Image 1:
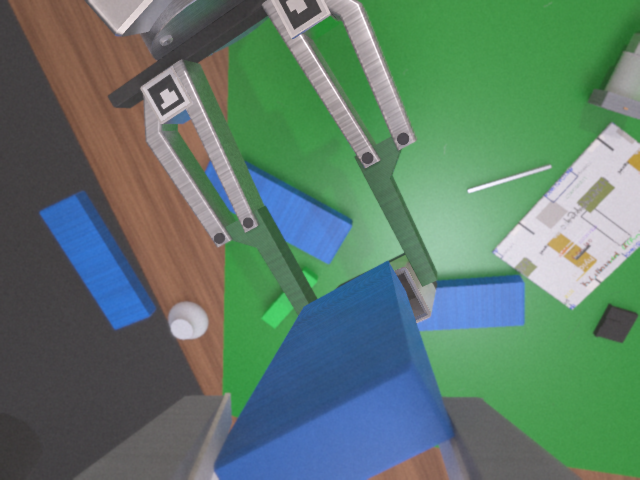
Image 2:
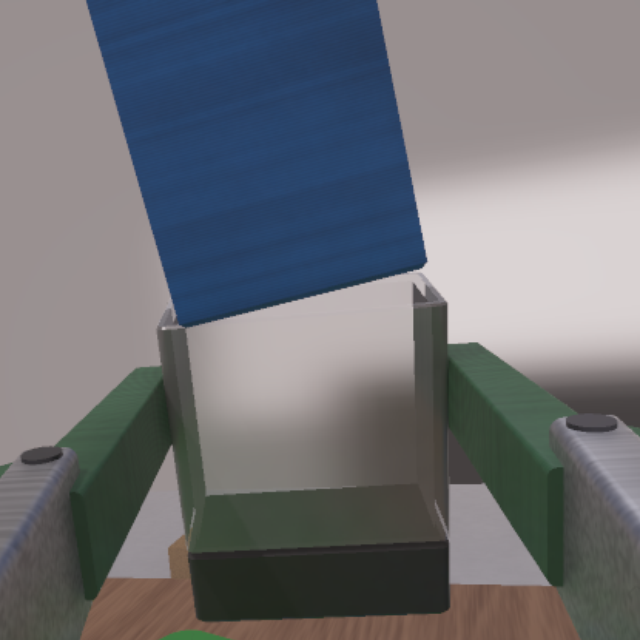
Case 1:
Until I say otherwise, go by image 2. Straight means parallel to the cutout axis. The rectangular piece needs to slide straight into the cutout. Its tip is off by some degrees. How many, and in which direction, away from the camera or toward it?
3 degrees, toward the camera.
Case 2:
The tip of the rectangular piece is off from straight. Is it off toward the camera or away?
toward
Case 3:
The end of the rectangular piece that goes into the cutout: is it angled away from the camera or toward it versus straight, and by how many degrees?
Toward the camera, 3°
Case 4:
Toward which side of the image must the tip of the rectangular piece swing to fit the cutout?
Left
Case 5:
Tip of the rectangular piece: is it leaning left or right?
Right.
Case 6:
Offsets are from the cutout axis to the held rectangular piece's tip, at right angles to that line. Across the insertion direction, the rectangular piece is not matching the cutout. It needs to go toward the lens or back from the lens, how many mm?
Back from the lens, 8.6 mm.
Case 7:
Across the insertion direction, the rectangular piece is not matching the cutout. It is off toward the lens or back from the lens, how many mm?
Toward the lens, 8.6 mm.
